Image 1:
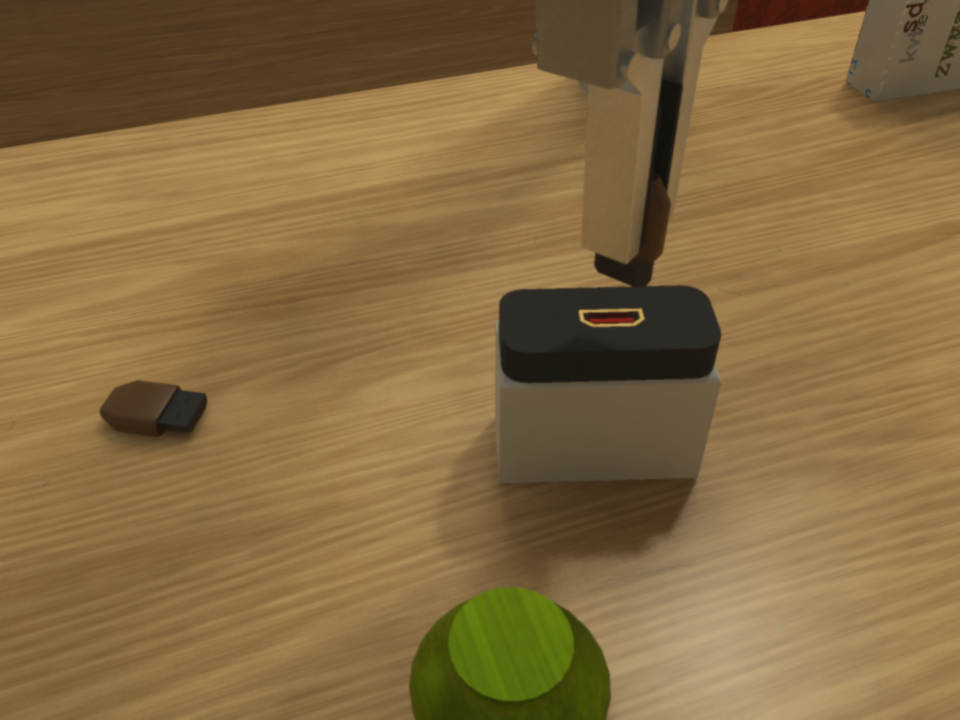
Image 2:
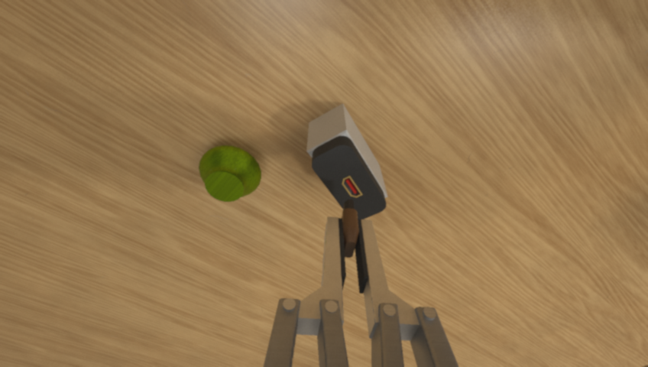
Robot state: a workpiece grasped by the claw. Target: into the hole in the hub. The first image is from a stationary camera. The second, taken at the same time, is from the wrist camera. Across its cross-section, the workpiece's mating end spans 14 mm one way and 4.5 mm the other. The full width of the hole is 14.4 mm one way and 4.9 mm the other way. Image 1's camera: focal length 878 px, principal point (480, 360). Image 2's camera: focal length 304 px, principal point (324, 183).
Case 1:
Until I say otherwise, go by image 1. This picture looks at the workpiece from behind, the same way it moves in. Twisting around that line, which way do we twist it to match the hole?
Counterclockwise.
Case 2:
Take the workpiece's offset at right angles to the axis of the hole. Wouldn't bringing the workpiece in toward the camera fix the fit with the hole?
No
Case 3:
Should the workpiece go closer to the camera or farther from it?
Farther
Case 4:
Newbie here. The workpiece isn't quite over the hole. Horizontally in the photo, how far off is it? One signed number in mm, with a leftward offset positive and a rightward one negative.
-0.7 mm
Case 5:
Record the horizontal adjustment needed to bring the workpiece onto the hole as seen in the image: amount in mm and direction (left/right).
0.7 mm left
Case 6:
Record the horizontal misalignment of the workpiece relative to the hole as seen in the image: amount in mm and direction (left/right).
0.7 mm right
